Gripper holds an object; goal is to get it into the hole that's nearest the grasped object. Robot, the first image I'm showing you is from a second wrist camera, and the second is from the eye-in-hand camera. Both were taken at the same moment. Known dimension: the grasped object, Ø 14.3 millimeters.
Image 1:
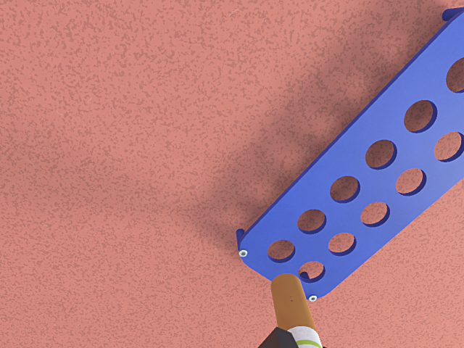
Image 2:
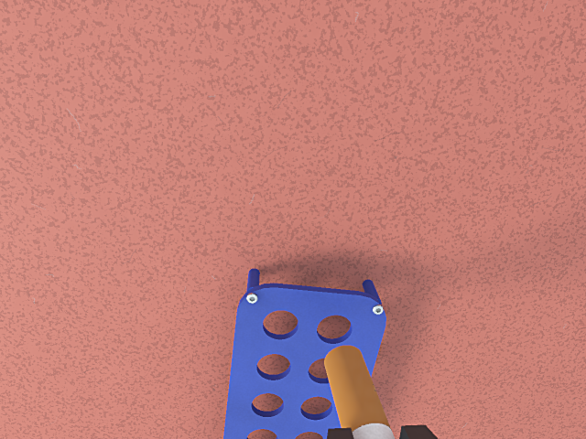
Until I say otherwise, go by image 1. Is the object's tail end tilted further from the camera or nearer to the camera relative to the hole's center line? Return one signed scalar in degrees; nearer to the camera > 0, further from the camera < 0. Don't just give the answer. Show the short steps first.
If it were straight, the object would be seen about 45° from end-on
It's seen about 39° from end-on
Its tail end leans 45 - 39 = 6° nearer to the camera, so its tip points further from the camera
=> 6

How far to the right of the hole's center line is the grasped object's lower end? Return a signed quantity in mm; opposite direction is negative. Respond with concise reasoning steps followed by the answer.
Tip at (285, 285), hole at (281, 251)
Gap along the axis ≈ 21.2 mm
Pushed straight in, it lands at (277, 256)
Its miss has a component of 5.2 px to the left
Scale that way ≈ 1.91 px/mm
Offset = 5.2 / 1.91 = 2.7 mm
=> -2.7

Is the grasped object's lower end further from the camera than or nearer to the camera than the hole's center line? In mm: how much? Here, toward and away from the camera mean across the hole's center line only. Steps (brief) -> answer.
Image 1: tip at (285, 285), hole at (281, 251)
Image 2: tip at (343, 359), hole at (334, 329)
Let g be the gap along the axis, d the offset away from image 1's camera, and s the offset to the right in image 1
s ≈ -2.7 mm
In image 1 it looks 15.3 mm out along the axis: 0.63 g + 0.78 d + 0.01 s = 15.3
In image 2 it looks 10.7 mm out along the axis: 0.64 g - 0.63 d + 0.44 s = 10.7
Solving: g = 21.1 mm, d = 2.6 mm
=> 2.6 mm further

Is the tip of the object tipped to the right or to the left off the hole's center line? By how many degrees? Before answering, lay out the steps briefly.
Tip at (285, 285)
30 mm back along its center line: (299, 337)
If it were straight, that would be at (302, 343)
The difference has a component of 1.4 px to the left
At about 2.65 px/mm, that's 1.4 / 2.65 = 0.5 mm
Its tail end leans asin(0.5 / 30) = 1° that way, so its tip points to the right
=> 1° right

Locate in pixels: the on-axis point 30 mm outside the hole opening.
(294, 294)

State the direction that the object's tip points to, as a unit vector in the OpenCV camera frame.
[0.00, -0.31, 0.95]

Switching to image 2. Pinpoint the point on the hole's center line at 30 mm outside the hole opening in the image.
(347, 385)

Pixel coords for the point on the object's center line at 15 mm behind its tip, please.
(354, 392)

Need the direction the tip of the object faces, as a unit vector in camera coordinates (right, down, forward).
[-0.14, -0.44, 0.89]

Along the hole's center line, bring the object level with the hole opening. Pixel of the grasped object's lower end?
(334, 322)

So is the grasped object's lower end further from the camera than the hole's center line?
No

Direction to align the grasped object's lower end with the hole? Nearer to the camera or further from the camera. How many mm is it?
3.7 mm further
